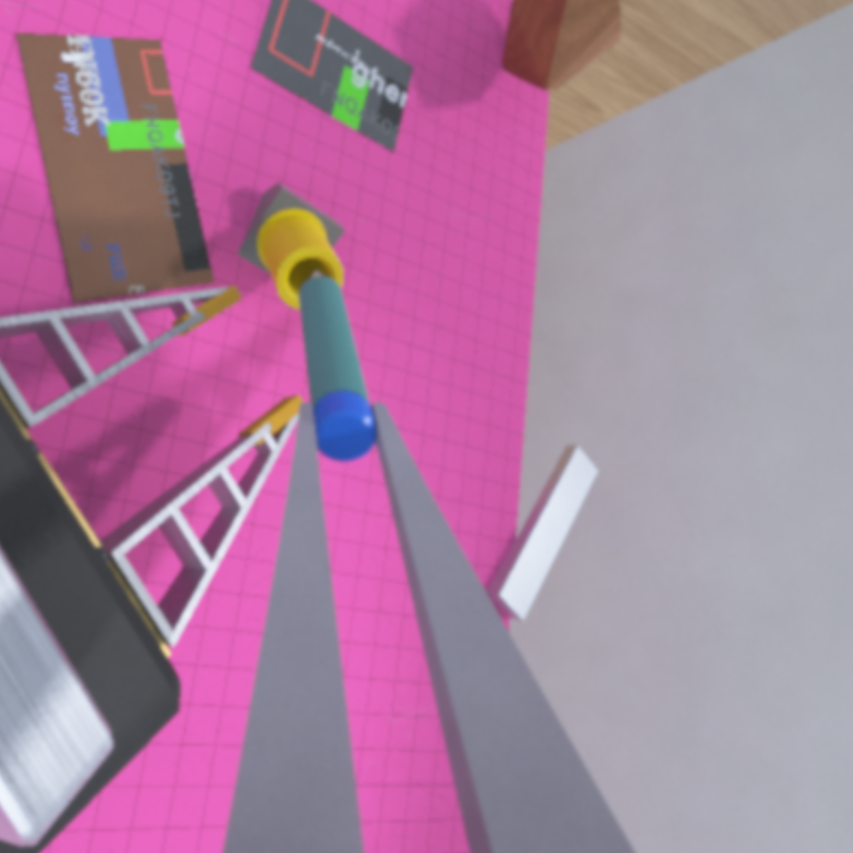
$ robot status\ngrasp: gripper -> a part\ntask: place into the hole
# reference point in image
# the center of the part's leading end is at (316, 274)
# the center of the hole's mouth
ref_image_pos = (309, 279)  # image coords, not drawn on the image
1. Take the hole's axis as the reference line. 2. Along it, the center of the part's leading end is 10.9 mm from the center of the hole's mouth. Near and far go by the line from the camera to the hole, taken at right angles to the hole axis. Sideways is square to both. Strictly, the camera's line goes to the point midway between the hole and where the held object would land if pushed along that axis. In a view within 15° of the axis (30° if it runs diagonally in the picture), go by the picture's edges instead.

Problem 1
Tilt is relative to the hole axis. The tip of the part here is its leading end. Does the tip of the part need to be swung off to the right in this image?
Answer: No.
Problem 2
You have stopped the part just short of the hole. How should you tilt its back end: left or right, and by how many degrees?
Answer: Right, 7°
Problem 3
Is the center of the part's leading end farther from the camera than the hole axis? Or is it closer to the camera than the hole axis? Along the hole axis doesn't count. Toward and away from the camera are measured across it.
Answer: closer
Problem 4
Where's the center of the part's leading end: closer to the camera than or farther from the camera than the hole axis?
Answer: closer
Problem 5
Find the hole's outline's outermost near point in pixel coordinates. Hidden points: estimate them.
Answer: (300, 262)
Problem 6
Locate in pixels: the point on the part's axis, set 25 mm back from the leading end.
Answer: (321, 302)
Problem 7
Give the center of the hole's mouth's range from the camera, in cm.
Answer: 26.8 cm
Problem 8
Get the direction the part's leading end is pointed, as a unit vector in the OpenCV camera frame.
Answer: [0.00, -0.47, 0.89]
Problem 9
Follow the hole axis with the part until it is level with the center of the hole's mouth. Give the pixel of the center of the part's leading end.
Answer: (310, 263)
